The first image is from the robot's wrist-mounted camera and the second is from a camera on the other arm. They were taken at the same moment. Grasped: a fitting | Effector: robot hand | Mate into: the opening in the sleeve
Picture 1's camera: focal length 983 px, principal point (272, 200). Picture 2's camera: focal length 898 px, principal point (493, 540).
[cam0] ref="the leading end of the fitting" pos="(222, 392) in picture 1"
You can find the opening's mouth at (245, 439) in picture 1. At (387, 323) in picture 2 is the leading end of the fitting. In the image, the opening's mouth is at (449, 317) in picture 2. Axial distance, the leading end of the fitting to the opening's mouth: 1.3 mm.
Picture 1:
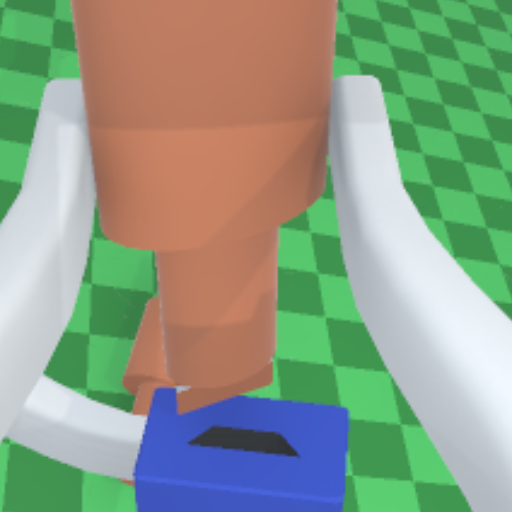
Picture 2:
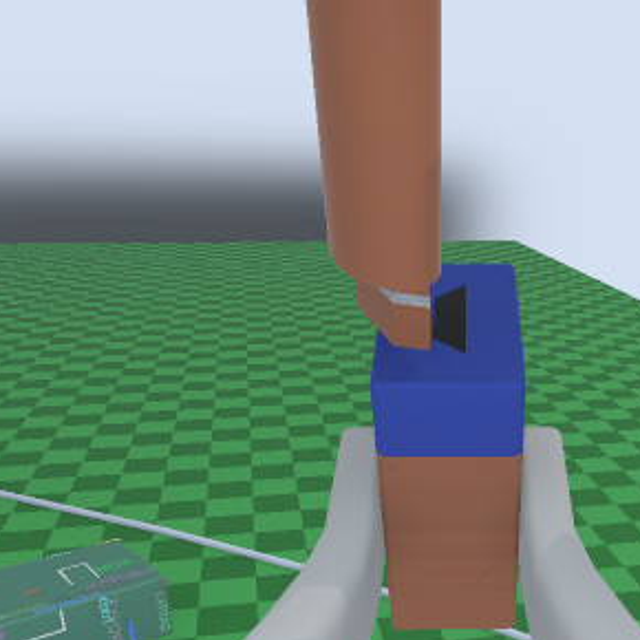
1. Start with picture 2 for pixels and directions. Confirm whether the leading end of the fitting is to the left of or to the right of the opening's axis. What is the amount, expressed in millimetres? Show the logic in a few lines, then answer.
Tip at (387, 323), opening at (449, 317)
Gap along the axis ≈ 1.3 mm
Pushed straight in, it lands at (388, 335)
Its miss has a component of 61.8 px to the left
Scale that way ≈ 10.33 px/mm
Offset = 61.8 / 10.33 = 6.0 mm
Answer: Left, 6.0 mm
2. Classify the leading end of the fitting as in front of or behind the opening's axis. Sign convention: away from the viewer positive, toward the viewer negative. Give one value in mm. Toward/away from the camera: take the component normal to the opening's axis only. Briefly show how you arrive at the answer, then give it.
Picture 2: tip at (387, 323), opening at (449, 317)
Picture 1: tip at (222, 392), opening at (245, 439)
Let g be the gap along the axis, d the offset away from picture 2's camera, and s the offset to the right in picture 2
s ≈ -6.0 mm
In picture 2 it looks -0.5 mm out along the axis: 0.88 g + 0.47 d + 0.02 s = -0.5
In picture 1 it looks -3.0 mm across the axis (right is positive): 1.0 d - 0.04 s = -3.0
Solving: g = 1.3 mm, d = -3.2 mm
Answer: -3.2
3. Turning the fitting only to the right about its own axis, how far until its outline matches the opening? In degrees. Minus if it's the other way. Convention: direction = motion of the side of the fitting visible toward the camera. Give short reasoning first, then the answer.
Across its tip, its midline runs from (376, 326) to (399, 320)
Matched to the opening, that would run from (374, 323) to (400, 323)
So it's rolled about 29° to the right
Answer: -29
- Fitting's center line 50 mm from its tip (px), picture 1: (211, 44)
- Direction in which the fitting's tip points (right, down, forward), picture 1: [-0.01, 0.76, 0.65]
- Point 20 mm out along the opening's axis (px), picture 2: (445, 100)
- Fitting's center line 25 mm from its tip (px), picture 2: (373, 28)
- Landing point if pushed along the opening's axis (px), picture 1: (222, 399)
